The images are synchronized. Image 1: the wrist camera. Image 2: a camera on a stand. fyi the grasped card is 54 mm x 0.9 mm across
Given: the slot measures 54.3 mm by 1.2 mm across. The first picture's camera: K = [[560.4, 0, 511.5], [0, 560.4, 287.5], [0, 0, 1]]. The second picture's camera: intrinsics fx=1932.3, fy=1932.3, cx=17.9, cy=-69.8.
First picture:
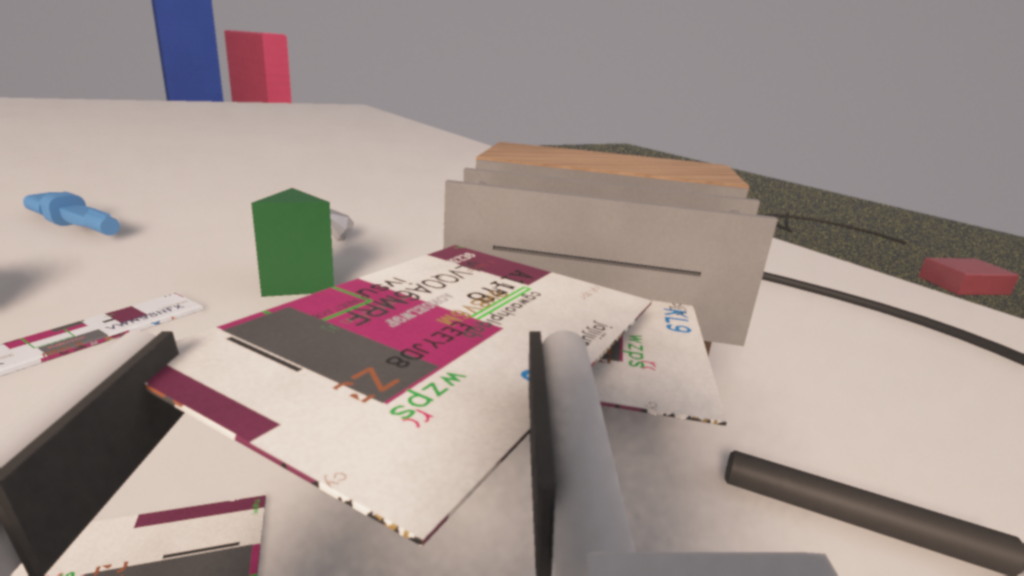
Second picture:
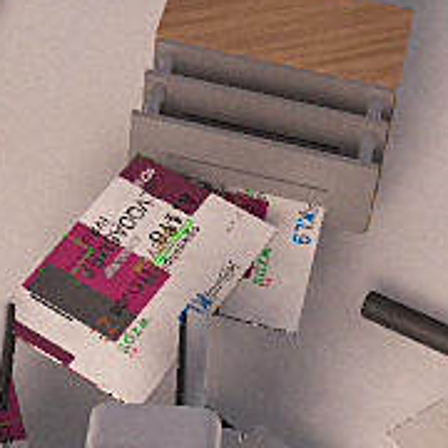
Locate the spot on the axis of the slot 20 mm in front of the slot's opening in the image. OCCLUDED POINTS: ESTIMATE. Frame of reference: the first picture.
x=590, y=288
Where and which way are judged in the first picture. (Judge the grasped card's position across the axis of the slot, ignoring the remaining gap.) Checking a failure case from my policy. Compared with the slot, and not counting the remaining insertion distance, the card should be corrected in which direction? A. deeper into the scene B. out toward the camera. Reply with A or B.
B
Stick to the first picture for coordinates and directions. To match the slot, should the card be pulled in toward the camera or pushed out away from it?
Pulled in
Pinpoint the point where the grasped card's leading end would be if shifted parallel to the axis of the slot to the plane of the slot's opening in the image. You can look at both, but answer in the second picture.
x=214, y=167
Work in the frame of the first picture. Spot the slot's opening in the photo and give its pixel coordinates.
x=594, y=260
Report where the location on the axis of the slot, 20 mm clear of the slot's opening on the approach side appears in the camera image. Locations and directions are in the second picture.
x=235, y=219
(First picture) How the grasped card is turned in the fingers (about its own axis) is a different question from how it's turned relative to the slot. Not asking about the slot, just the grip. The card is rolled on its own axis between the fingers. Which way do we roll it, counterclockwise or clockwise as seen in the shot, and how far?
Counterclockwise, 8°
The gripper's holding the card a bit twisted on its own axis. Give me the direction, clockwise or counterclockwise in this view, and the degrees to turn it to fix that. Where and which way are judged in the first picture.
Counterclockwise, 8°
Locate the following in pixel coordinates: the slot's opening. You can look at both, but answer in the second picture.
x=247, y=172
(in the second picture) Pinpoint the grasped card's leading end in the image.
x=207, y=190
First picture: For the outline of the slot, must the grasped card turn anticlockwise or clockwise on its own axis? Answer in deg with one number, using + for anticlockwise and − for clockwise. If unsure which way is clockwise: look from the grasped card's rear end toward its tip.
2
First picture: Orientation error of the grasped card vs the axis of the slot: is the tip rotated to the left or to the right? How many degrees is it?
right, 19°
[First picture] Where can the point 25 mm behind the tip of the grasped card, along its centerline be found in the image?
x=495, y=299
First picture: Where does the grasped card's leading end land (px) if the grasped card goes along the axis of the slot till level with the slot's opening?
x=550, y=258
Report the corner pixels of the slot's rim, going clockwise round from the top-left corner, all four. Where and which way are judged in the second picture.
x=171, y=154, x=325, y=189, x=324, y=191, x=171, y=156
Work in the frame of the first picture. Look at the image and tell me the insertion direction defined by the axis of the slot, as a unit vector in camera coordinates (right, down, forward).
[0.18, -0.37, 0.91]
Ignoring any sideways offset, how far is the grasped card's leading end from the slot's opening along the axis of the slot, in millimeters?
10.4 mm
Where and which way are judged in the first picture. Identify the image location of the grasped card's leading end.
x=545, y=272
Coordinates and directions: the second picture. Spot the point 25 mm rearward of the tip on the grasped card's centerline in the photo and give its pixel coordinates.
x=167, y=238
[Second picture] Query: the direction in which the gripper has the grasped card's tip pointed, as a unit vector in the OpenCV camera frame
[0.57, -0.53, 0.62]
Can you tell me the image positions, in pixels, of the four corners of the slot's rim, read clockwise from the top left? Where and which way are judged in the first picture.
x=496, y=245, x=696, y=271, x=695, y=276, x=496, y=250
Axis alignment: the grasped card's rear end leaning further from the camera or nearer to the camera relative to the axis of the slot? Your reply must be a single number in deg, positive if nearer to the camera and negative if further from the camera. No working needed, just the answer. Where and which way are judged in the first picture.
1
